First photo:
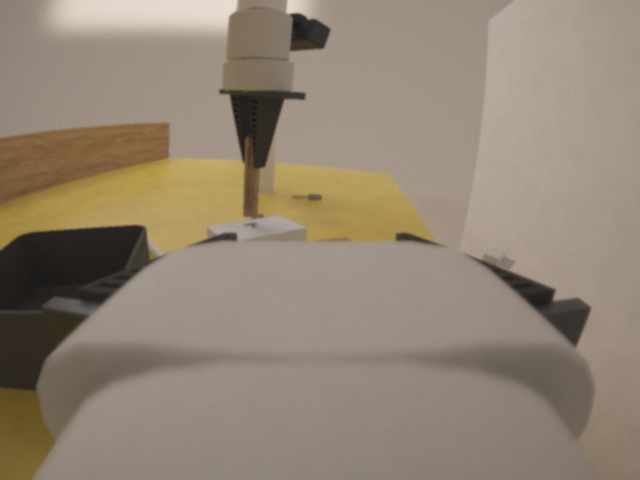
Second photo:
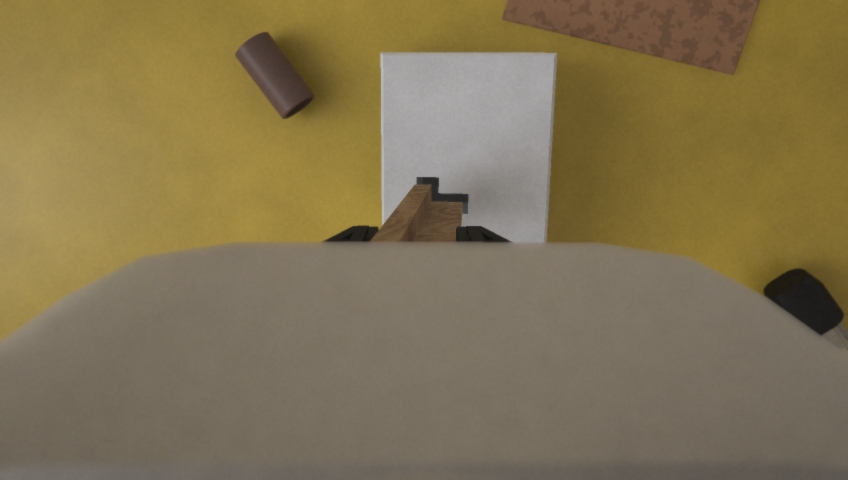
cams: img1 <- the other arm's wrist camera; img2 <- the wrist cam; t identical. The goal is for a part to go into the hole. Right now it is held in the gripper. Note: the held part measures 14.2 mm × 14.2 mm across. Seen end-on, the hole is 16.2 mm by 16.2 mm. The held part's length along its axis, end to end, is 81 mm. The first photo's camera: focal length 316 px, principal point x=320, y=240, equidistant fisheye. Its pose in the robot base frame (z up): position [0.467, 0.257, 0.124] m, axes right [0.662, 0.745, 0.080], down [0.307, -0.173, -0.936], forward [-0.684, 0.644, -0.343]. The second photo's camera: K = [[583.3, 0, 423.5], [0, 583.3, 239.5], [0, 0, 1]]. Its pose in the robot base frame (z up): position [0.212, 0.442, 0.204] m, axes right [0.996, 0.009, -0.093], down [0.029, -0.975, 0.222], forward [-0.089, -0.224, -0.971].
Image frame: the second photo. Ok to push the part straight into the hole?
Yes. It's lined up and straight, so guide it straight in.

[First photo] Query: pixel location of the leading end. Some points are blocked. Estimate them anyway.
x=252, y=217

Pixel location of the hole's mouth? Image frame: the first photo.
x=252, y=225

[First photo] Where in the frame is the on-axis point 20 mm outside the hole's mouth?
x=253, y=206

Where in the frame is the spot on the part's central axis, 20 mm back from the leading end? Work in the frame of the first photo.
x=252, y=198

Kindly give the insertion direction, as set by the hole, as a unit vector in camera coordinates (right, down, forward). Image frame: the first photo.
[-0.08, 0.94, 0.34]

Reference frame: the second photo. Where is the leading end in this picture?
x=438, y=208

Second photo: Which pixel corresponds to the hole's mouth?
x=442, y=203

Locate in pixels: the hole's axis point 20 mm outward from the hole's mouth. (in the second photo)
x=437, y=214

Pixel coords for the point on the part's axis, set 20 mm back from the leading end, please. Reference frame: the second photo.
x=434, y=220

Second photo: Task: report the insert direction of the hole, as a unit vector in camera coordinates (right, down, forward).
[0.09, -0.22, 0.97]

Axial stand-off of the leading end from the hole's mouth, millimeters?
8.3 mm

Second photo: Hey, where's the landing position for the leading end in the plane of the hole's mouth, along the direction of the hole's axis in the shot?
x=440, y=203

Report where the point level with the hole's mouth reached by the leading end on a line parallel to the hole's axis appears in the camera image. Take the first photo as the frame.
x=252, y=225

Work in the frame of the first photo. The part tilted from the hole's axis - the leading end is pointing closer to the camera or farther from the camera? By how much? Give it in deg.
0°
